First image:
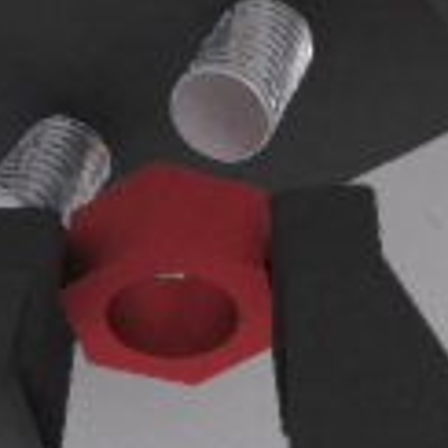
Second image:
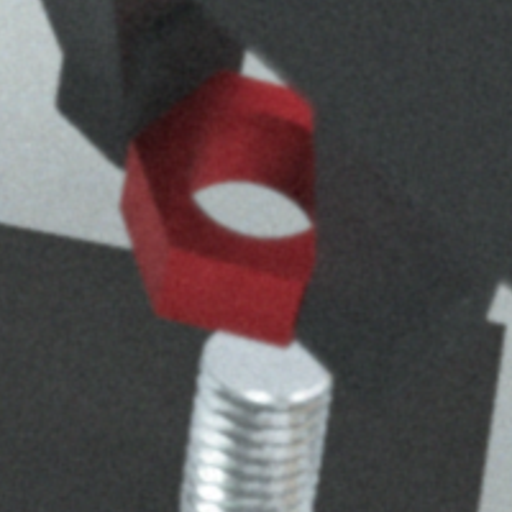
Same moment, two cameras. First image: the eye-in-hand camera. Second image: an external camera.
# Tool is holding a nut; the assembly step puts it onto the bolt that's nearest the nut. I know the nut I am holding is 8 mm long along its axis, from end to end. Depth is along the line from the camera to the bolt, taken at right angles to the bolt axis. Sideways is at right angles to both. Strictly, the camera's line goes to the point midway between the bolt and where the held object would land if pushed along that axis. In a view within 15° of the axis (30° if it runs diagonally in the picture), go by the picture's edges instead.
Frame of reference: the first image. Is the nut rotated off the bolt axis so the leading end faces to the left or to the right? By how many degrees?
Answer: left, 20 degrees
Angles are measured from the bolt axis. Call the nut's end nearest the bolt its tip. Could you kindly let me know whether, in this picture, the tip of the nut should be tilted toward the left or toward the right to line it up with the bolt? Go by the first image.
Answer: The tip should be tilted toward the right.
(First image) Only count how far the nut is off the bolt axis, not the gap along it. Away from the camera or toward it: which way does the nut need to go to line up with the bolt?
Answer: toward
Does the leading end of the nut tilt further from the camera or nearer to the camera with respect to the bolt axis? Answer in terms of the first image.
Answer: nearer
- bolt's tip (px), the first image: [219, 116]
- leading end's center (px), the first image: [177, 235]
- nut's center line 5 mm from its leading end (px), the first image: [175, 282]
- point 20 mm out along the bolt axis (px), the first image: [140, 245]
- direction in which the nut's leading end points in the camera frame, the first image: [-0.05, -0.66, 0.75]
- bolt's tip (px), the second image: [268, 357]
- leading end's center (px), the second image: [243, 243]
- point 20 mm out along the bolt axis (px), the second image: [303, 130]
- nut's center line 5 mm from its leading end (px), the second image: [254, 202]
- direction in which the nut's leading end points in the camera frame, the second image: [-0.09, 0.64, 0.76]
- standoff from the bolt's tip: 12.1 mm
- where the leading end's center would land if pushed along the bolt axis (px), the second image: [224, 380]
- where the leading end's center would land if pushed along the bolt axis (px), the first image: [221, 160]
